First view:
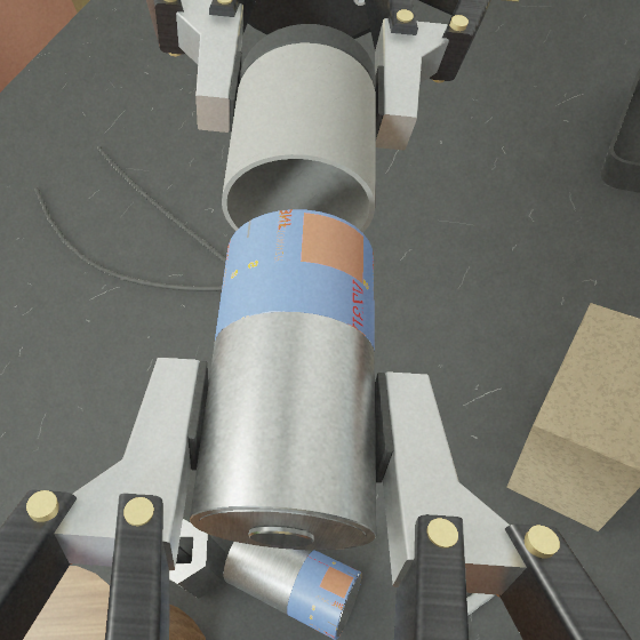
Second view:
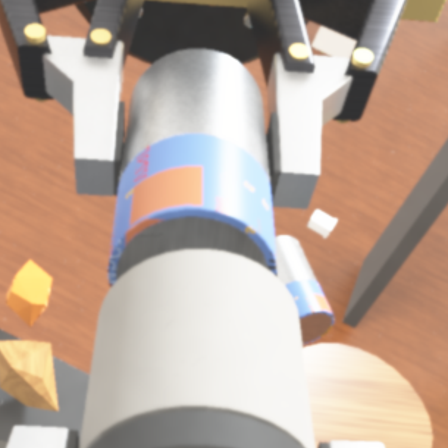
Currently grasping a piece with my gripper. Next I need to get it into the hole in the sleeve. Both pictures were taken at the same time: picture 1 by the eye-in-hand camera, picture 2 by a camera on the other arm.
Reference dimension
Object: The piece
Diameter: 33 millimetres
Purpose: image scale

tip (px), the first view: x=299, y=257
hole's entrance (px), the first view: x=297, y=209
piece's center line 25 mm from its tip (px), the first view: x=293, y=354
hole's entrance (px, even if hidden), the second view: x=198, y=331
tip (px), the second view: x=192, y=279
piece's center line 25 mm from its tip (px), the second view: x=193, y=202
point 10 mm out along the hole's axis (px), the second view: x=198, y=297
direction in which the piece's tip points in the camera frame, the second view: [-0.04, 0.76, -0.64]
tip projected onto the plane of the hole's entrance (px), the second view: x=191, y=328
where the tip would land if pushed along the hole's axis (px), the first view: x=303, y=208
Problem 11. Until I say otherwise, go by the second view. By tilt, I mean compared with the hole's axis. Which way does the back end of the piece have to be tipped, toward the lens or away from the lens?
Away from the lens
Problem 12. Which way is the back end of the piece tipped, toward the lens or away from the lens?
Toward the lens
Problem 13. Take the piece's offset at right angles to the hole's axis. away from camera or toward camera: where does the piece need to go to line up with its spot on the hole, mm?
away from camera, 1 mm
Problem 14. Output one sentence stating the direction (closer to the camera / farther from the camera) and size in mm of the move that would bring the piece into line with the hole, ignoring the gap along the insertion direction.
Move it 1 mm farther from the camera.
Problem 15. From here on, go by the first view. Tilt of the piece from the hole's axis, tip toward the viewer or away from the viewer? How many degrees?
away, 3°
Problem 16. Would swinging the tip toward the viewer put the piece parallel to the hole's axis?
yes
